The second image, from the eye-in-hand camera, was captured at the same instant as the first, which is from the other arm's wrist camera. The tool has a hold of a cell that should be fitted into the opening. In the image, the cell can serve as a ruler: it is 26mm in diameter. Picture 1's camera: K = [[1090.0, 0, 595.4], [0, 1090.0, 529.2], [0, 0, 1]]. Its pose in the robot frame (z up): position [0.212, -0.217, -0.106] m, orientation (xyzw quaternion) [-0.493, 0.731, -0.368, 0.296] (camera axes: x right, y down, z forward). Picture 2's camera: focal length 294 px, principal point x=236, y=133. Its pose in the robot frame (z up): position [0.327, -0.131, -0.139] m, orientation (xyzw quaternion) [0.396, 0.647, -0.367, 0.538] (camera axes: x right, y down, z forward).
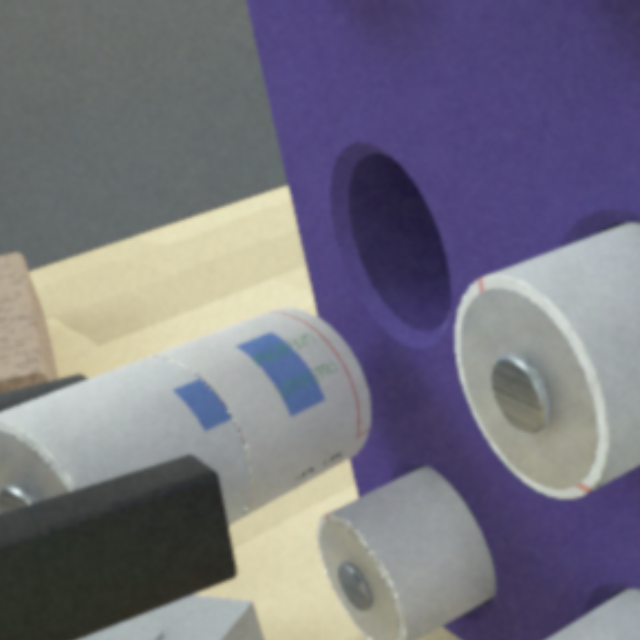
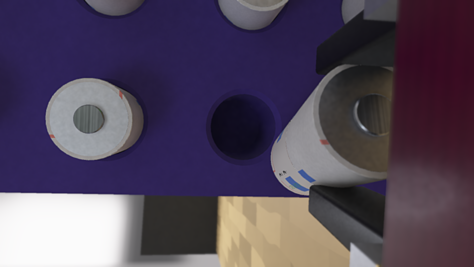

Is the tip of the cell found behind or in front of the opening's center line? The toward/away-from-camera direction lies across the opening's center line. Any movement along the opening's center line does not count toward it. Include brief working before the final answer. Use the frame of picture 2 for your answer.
Picture 2: tip at x=305, y=159, opening at x=244, y=127
Picture 1: tip at x=309, y=386, opening at x=388, y=249
Let g be the gap along the axis, d the offset away from picture 2's camera, and s the offset downward in picture 2
s ≈ 6.9 mm
In picture 2 it looks 23.2 mm out along the axis: 0.18 g + 0.97 d - 0.16 s = 23.2
In picture 1 it looks 19.3 mm out along the axis: 0.88 g + 0.25 d + 0.41 s = 19.3
Solving: g = 12.2 mm, d = 22.8 mm
So: behind
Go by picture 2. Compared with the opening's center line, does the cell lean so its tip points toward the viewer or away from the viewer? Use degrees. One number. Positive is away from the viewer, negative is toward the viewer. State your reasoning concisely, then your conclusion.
Tip at x=305, y=159
50 mm back along its center line: x=374, y=115
If it were straight, that would be at x=398, y=188
The difference has a component of 32.6 px toward the viewer
At about 4.43 px/mm, that's 32.6 / 4.43 = 7.4 mm
Its rear end leans asin(7.4 / 50) = 9° that way, so its tip points away from the viewer
So: +9
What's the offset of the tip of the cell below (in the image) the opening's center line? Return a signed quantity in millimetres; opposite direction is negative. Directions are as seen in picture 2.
+6.9
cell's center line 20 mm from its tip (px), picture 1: x=213, y=431
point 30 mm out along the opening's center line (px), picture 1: x=201, y=312
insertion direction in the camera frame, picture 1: [0.73, -0.42, 0.54]
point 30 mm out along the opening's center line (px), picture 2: x=262, y=128
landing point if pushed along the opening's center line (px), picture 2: x=293, y=156
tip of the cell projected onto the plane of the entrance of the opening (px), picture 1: x=374, y=360
